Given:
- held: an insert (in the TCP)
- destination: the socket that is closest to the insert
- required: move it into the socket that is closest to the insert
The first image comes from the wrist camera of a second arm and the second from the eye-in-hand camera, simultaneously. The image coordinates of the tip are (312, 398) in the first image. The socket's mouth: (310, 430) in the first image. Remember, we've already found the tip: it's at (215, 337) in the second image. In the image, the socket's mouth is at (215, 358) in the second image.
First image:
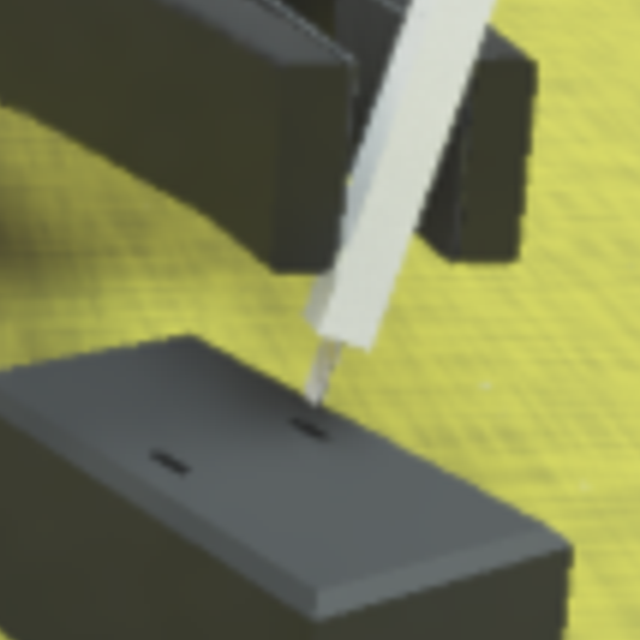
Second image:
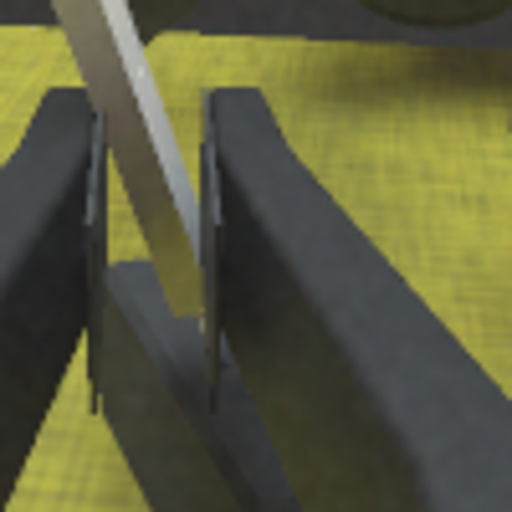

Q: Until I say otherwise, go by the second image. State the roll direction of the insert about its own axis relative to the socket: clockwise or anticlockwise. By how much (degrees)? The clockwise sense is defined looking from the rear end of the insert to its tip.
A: Unclear from this view: probably between 62° clockwise and 6° clockwise. I'd look again from closer, or from another side.

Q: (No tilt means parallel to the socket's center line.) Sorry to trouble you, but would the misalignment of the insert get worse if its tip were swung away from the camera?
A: Yes

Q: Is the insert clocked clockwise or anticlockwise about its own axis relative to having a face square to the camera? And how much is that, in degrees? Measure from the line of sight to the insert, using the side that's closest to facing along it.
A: Hard to tell from this view: somewhere between 63° clockwise and 7° clockwise. I'd look again from closer, or from another side.

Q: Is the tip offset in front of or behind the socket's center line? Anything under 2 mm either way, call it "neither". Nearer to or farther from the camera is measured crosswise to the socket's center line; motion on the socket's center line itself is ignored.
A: neither

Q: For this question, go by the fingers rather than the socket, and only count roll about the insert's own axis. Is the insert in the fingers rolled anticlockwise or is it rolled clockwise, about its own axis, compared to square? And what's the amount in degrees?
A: Hard to tell from this view: probably between 20° clockwise and 36° anticlockwise. A closer look or another angle would help.
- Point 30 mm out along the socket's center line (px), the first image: (325, 167)
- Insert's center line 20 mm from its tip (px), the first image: (373, 226)
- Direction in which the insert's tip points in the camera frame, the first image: [-0.33, 0.93, 0.15]
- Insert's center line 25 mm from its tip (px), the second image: (160, 192)
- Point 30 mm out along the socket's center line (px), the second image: (220, 167)
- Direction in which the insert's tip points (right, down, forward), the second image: [0.31, 0.84, 0.44]
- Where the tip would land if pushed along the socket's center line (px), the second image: (214, 359)
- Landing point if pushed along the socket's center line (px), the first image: (310, 429)

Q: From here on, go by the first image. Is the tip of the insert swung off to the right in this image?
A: No.

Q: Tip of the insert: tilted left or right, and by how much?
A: Left by 16°
